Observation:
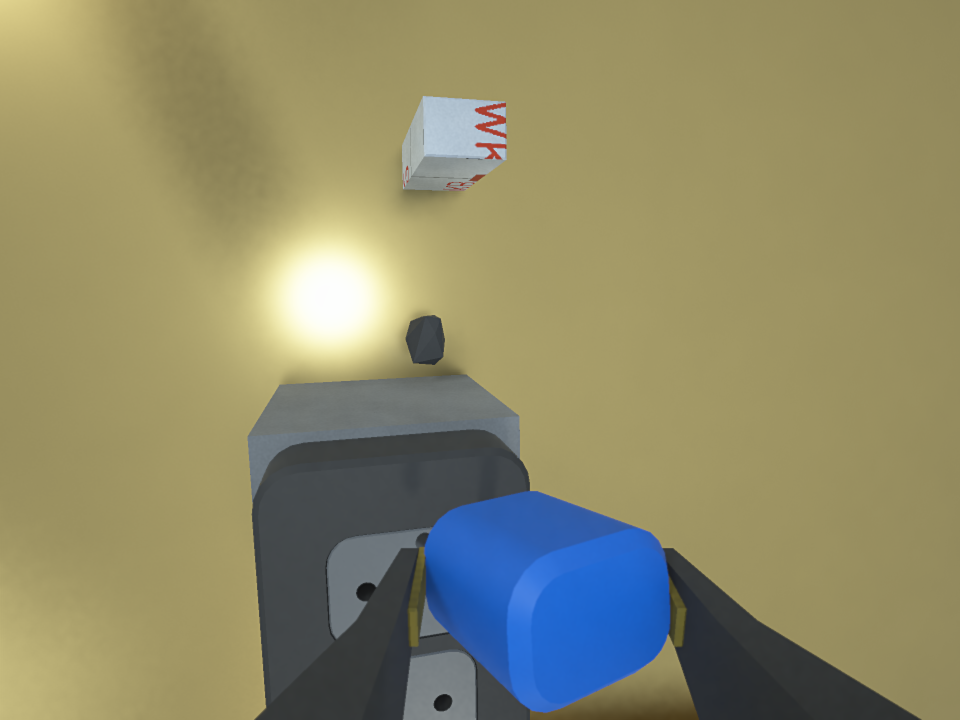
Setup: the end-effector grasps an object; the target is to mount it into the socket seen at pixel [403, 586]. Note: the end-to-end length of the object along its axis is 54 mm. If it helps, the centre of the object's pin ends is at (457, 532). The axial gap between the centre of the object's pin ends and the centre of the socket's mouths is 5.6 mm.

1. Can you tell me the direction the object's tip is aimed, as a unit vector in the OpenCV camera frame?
[-0.50, 0.00, 0.87]
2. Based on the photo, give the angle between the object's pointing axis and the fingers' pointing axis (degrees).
33
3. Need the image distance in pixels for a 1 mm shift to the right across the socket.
4.0
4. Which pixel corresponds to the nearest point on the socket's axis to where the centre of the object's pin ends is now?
(406, 598)
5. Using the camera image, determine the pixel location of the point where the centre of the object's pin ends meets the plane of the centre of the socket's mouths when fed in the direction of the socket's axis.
(453, 522)
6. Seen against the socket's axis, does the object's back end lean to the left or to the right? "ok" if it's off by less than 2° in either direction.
right
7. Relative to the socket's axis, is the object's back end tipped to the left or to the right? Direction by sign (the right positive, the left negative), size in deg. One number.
17
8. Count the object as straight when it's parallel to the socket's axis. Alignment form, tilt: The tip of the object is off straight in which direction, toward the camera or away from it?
The tip is off straight by 3° away from the camera.
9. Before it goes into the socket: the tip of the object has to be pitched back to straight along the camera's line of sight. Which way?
Toward the lens
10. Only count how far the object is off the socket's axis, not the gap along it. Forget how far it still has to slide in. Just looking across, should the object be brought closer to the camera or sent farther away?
farther away
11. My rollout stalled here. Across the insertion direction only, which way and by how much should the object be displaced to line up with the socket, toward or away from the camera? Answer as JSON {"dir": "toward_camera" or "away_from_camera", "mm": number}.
{"dir": "away_from_camera", "mm": 12.1}
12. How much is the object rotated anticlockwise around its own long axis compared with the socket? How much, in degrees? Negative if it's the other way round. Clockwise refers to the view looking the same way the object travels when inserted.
0
